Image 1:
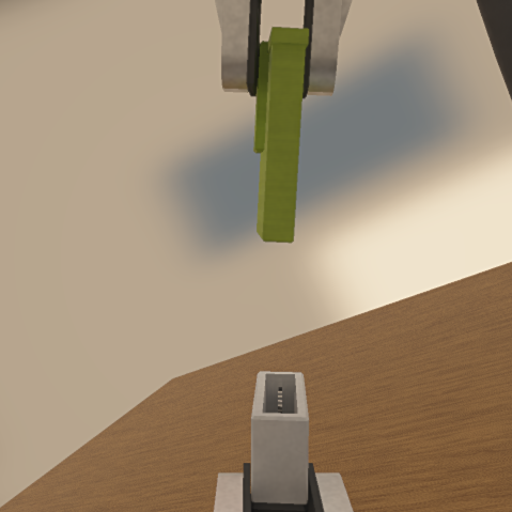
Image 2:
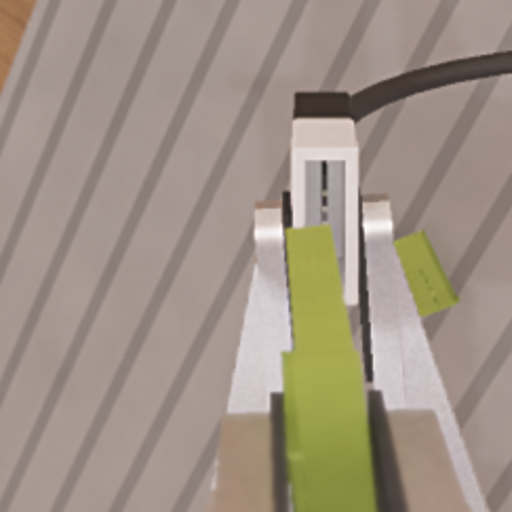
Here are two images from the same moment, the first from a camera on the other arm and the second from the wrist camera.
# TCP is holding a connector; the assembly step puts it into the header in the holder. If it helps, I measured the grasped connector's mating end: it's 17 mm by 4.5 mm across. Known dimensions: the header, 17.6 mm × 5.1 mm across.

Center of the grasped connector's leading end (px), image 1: (273, 237)
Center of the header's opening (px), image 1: (280, 391)
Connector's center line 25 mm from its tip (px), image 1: (282, 74)
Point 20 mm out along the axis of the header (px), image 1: (281, 266)
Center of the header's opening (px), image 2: (325, 228)
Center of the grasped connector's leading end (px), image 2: (316, 304)
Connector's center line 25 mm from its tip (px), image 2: (334, 449)
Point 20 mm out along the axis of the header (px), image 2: (329, 301)
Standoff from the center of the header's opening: 24 mm
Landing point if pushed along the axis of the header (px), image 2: (314, 215)
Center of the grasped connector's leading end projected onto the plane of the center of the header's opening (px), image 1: (271, 387)
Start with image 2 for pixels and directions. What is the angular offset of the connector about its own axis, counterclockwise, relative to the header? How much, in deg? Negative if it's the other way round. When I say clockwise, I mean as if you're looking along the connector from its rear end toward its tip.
5
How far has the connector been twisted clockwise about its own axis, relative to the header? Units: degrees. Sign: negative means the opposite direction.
-5
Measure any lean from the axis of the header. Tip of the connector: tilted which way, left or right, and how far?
3° to the left
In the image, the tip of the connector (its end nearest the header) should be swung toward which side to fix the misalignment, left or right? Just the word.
right
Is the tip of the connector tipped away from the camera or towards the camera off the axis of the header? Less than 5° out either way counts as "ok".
ok
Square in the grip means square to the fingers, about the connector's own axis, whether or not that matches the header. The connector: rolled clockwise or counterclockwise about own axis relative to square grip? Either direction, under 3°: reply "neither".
Counterclockwise
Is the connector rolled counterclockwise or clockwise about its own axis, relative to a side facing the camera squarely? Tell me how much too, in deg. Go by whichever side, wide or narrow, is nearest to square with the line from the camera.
Clockwise, 1°
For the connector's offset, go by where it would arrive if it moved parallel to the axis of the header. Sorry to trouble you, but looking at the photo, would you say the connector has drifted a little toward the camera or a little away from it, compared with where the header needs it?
toward
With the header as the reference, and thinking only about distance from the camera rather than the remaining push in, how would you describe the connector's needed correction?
Further from the camera
